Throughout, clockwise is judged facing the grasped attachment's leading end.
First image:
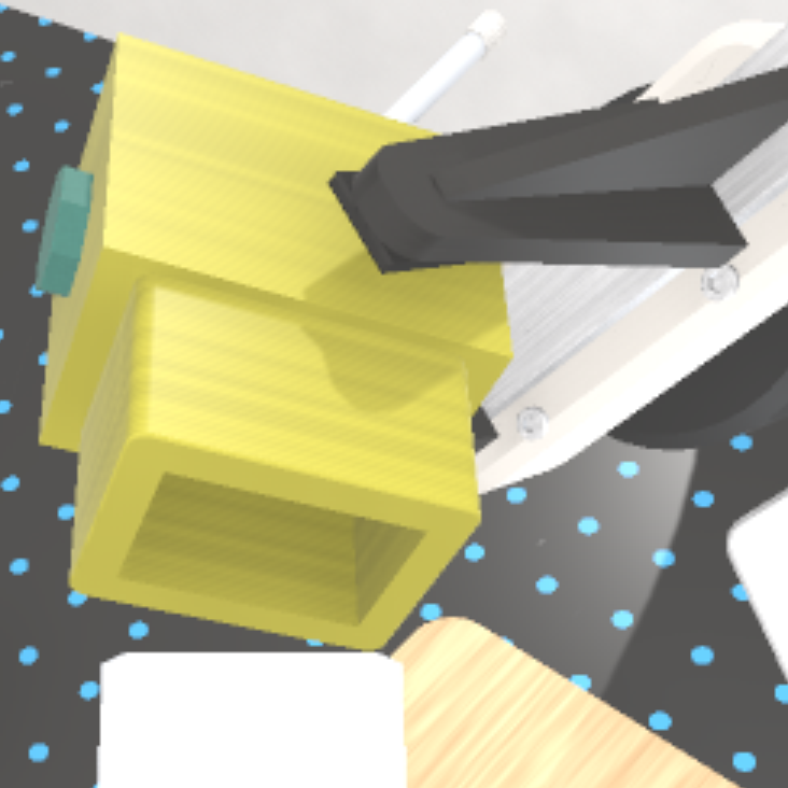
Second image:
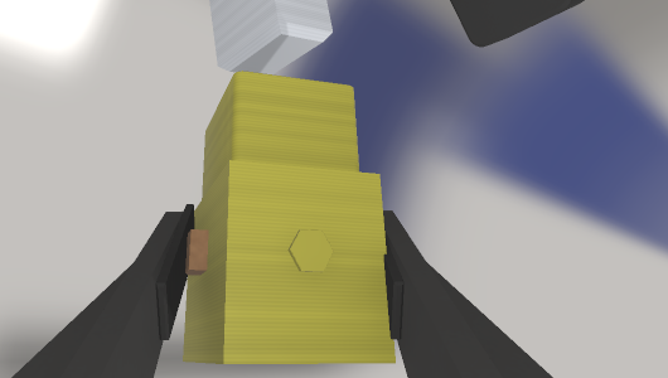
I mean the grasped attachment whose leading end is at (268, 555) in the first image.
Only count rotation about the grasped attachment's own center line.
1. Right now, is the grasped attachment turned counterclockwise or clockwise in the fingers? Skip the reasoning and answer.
counterclockwise
